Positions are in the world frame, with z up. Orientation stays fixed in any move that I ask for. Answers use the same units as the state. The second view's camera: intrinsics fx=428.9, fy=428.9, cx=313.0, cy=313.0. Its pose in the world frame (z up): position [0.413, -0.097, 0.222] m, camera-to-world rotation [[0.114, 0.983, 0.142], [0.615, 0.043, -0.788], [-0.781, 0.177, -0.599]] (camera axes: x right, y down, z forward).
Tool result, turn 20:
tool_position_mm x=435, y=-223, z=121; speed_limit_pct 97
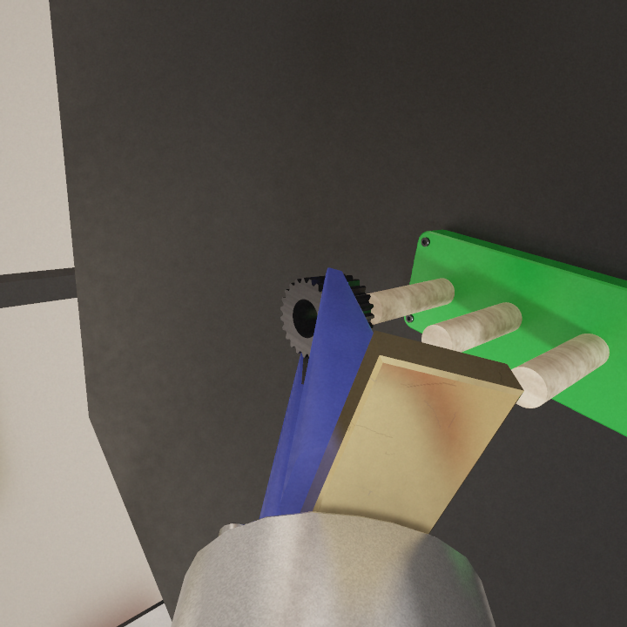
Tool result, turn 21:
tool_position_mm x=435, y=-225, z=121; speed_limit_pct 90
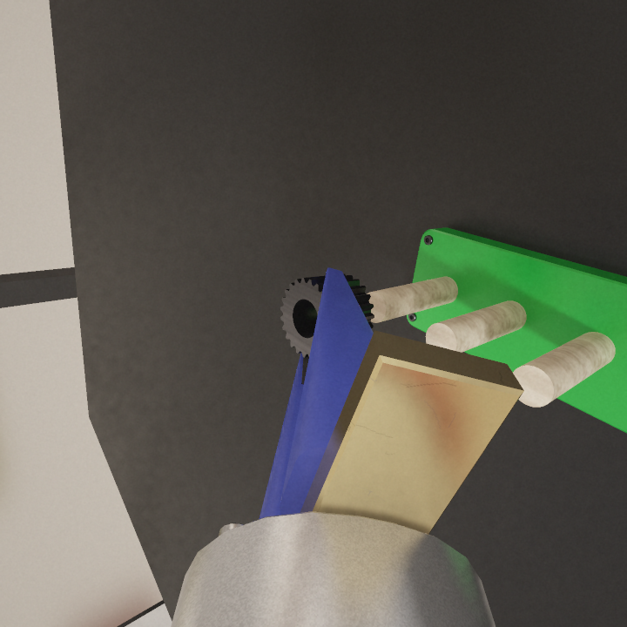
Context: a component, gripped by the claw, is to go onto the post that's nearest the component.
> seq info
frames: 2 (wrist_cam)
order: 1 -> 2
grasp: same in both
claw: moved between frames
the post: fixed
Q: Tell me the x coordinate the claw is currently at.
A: 435
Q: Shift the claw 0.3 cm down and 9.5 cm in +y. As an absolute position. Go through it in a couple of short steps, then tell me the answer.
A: Now at x=435, y=-225, z=121
Move by x=0, y=95, z=-3
x: 435 + 0 = 435
y: -225 + 95 = -130
z: 121 - 3 = 118
Answer: x=435, y=-130, z=118
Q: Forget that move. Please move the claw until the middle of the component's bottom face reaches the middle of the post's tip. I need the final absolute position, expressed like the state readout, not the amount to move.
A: x=436, y=-226, z=105
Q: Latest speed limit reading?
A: 90%
